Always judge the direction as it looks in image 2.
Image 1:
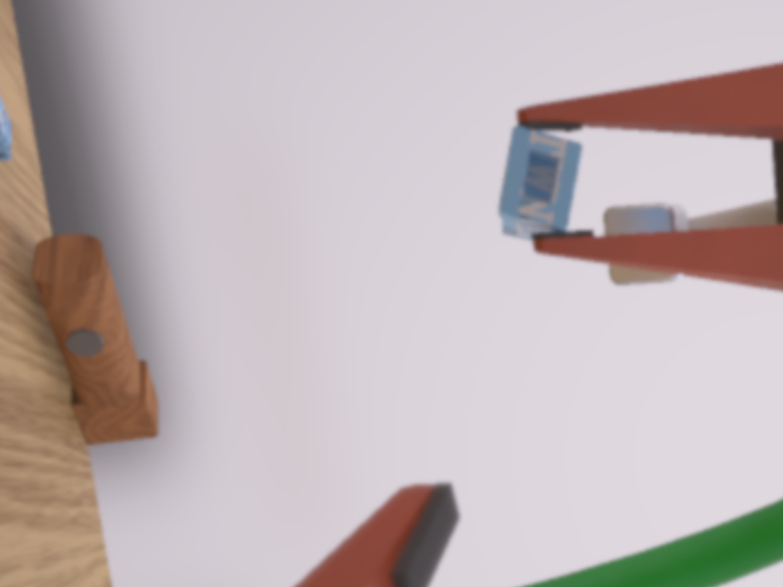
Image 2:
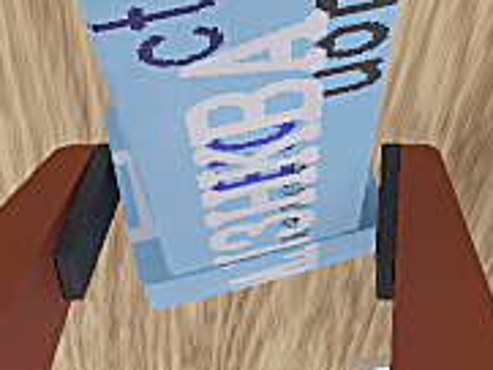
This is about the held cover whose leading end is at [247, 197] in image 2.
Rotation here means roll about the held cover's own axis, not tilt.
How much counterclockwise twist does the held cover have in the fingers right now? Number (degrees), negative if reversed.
17
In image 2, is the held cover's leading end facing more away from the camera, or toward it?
away
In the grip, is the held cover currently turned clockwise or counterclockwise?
counterclockwise
